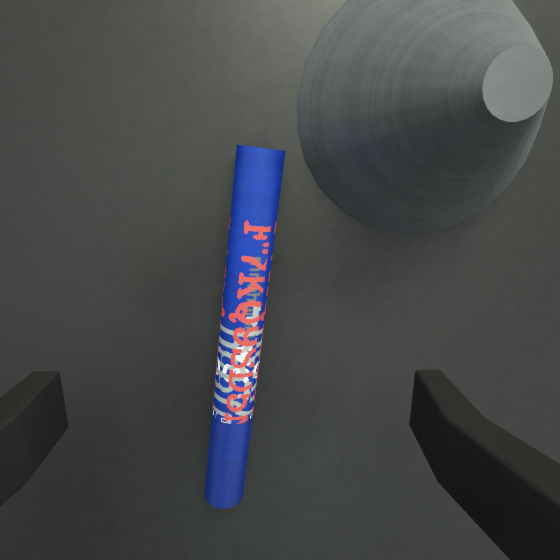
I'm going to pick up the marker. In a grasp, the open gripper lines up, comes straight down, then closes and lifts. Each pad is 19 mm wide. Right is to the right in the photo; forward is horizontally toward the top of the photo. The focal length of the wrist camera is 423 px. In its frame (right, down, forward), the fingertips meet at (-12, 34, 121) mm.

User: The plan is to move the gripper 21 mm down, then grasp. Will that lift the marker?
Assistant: No.

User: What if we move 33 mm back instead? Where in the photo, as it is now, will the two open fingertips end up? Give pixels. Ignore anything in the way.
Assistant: (80, 494) and (402, 492)

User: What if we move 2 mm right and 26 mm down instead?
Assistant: (106, 357) and (394, 356)

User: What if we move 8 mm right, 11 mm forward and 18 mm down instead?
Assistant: (112, 337) and (423, 337)

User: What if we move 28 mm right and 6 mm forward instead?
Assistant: (163, 381) and (513, 380)
